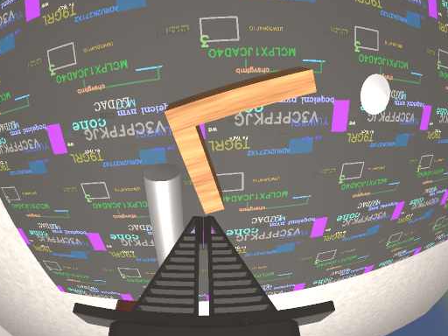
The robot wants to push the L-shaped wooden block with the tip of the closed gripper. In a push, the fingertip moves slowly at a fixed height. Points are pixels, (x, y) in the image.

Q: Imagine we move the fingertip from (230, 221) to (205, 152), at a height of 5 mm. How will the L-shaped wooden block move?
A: It slides, and turns clockwise by about 15° (seen from above).
